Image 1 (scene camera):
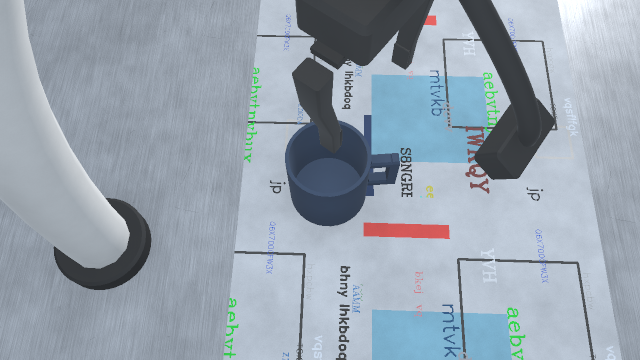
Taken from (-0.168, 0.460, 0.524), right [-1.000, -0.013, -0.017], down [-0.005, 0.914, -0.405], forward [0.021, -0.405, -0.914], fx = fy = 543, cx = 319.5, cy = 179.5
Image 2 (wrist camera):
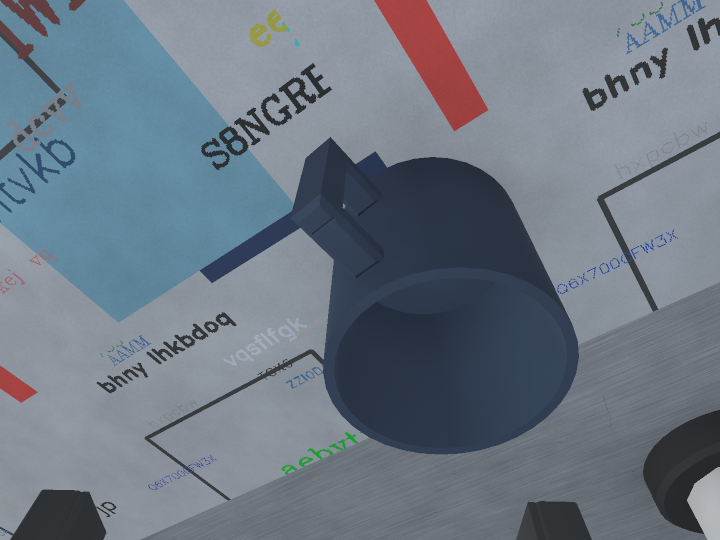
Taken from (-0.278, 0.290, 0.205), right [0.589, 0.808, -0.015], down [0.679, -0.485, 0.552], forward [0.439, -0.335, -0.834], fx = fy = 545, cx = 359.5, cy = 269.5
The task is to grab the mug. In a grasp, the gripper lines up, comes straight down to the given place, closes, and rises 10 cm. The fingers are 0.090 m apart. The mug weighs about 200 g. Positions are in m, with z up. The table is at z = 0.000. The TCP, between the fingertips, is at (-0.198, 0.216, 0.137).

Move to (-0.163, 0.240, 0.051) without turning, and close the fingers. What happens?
It's held firmly, and lifts cleanly.

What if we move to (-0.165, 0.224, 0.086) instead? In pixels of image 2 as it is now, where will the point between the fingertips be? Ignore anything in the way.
(409, 407)

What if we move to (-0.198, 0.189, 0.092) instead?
(251, 408)
